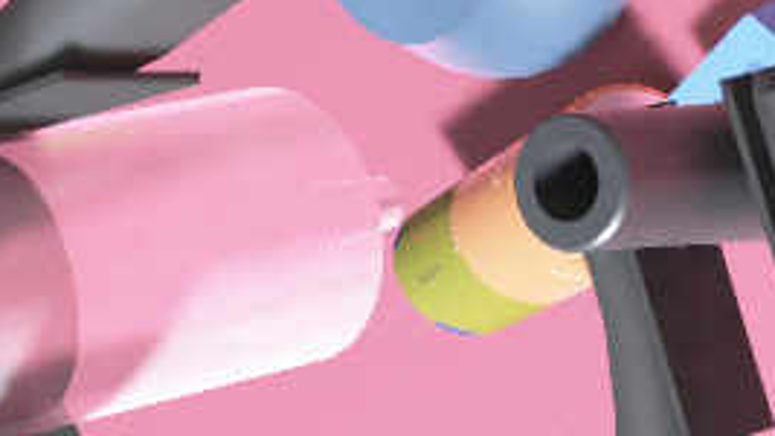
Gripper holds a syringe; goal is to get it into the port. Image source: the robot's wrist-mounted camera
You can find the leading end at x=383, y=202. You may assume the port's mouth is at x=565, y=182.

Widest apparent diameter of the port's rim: 80 px
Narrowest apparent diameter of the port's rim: 65 px
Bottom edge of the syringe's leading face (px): x=387, y=227
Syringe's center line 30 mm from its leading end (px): x=89, y=266
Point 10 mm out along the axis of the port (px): x=462, y=189
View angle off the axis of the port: 45°
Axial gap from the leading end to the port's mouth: 8.4 mm
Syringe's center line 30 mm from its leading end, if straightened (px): x=70, y=222
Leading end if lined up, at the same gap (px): x=478, y=188
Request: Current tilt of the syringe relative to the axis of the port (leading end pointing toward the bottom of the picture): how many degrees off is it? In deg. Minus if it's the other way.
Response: -7
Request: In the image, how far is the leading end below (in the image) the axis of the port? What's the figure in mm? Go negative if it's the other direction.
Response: 0.6
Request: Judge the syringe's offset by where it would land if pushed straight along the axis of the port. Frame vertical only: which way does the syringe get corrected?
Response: Toward the top
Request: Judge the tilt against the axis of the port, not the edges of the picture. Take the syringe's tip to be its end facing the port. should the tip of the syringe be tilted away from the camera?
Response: no
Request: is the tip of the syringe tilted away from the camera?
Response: yes
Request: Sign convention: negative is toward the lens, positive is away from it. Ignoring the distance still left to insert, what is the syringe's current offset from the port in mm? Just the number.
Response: 11.0
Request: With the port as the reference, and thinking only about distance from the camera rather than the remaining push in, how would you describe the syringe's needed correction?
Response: Closer to the camera
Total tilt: 8°
